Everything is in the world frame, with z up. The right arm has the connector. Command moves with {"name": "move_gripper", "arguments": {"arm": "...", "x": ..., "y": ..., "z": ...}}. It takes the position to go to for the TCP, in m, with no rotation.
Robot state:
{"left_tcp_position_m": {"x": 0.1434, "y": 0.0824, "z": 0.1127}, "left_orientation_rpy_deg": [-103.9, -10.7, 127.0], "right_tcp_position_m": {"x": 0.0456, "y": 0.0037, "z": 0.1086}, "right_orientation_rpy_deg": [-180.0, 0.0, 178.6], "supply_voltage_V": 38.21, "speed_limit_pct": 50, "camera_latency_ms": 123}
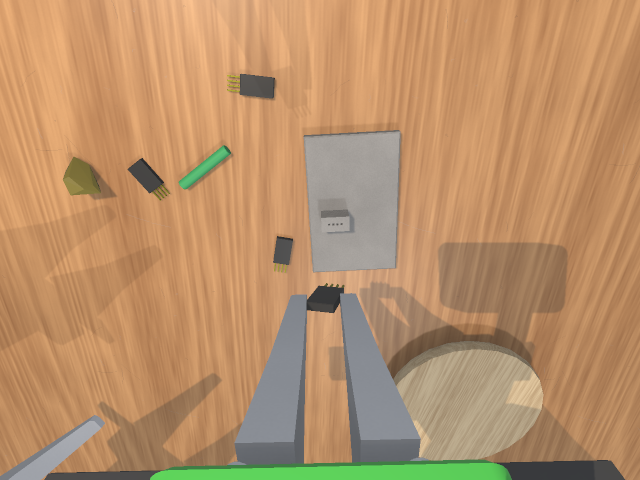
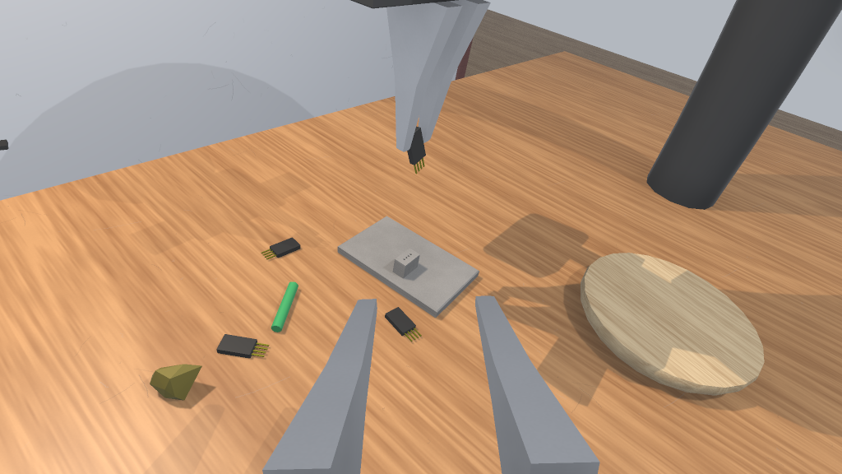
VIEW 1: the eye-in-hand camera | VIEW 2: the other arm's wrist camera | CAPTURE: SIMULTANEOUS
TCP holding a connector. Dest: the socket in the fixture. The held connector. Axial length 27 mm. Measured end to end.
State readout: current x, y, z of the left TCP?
{"x": 0.1434, "y": 0.0824, "z": 0.1127}

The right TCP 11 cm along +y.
{"name": "move_gripper", "arguments": {"arm": "right", "x": 0.0456, "y": 0.1137, "z": 0.1086}}

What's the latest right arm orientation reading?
[-180.0, 0.0, 178.6]
